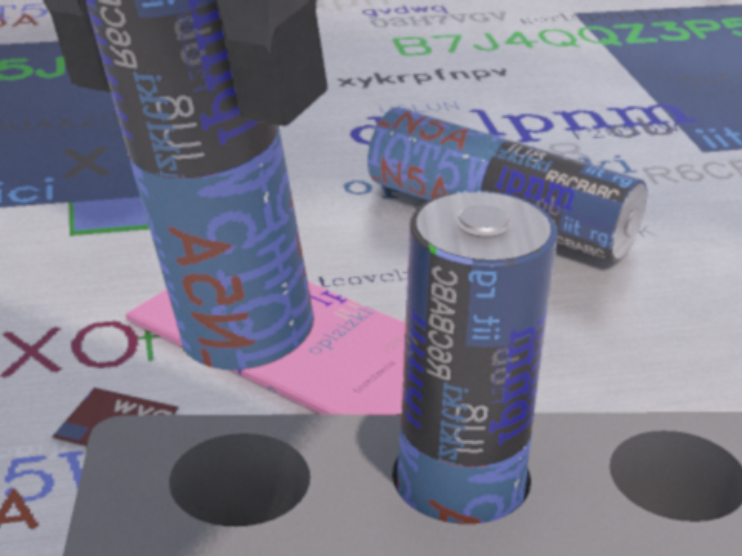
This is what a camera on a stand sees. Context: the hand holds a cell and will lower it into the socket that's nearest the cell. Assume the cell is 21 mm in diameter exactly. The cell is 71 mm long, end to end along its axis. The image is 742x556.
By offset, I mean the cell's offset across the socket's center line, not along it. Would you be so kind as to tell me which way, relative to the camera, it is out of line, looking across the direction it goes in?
Away from the camera

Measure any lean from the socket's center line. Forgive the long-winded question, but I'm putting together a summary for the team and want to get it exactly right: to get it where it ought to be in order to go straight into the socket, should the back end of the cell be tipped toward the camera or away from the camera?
Away

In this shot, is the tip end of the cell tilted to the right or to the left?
It's tilted to the right.

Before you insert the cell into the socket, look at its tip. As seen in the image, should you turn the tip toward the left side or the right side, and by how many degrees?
The left side, 8 degrees

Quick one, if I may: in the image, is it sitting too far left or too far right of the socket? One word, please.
right

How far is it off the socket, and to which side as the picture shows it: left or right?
2.4 mm to the right

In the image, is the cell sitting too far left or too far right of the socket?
Right
